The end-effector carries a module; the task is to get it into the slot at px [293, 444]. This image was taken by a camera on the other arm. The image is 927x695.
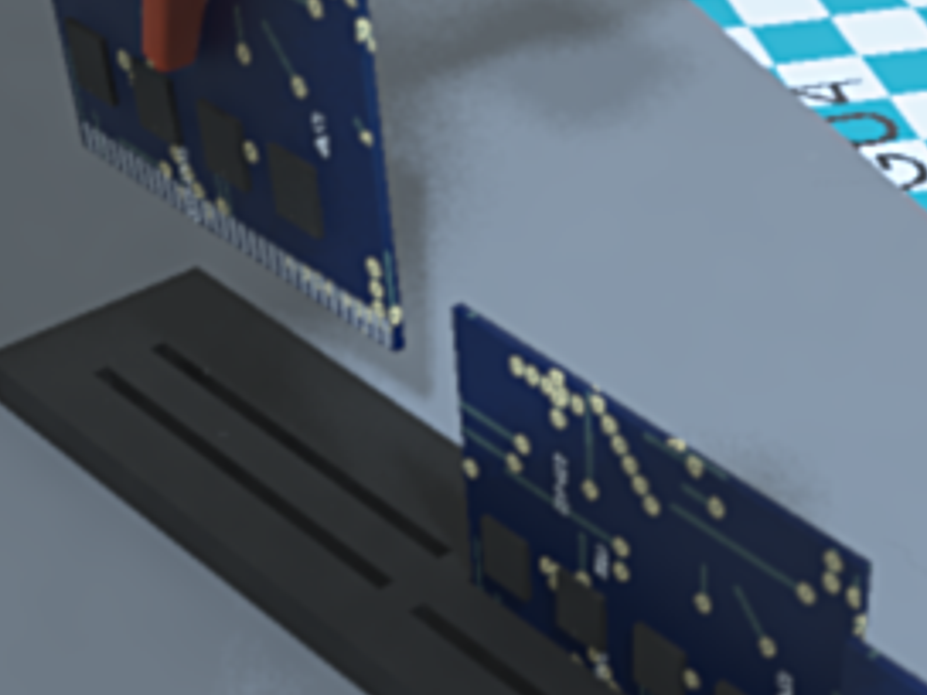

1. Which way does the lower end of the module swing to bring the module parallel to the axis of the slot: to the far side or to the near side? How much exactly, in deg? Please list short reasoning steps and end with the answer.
If it were straight, the module would be seen about 61° from end-on
It's seen about 61° from end-on
Its upper end leans 61 - 61 = 0°
Final answer: 0°
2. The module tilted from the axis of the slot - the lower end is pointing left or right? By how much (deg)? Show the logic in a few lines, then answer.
Lower end at (235, 242)
20 mm back along its center line: (208, 82)
If it were straight, that would be at (209, 81)
The difference has a component of 1.5 px left
At about 8.79 px/mm, that's 1.5 / 8.79 = 0.2 mm
Its upper end leans asin(0.2 / 20) = 1° that way, so its lower end points right
Final answer: right, 1°
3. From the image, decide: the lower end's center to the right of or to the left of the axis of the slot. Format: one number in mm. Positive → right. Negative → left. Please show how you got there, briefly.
Lower end at (235, 242), slot at (293, 444)
Gap along the axis ≈ 33.8 mm
Pushed straight in, it lands at (273, 475)
Its miss has a component of 24.9 px left
Scale that way ≈ 7.46 px/mm
Offset = 24.9 / 7.46 = 3.3 mm
Final answer: -3.3
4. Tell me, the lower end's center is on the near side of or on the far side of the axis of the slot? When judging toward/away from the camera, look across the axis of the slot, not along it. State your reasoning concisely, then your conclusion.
Lower end at (235, 242), slot at (293, 444)
Gap along the axis ≈ 33.8 mm
Pushed straight in, it lands at (273, 475)
Its miss has a component of 28.6 px to the near side
Scale that way ≈ 4.27 px/mm
Offset = 28.6 / 4.27 = 6.7 mm
Final answer: near side
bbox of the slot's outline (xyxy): [150, 342, 452, 557]
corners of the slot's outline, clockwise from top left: (150, 349), (165, 342), (452, 549), (436, 557)
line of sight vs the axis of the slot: 56°
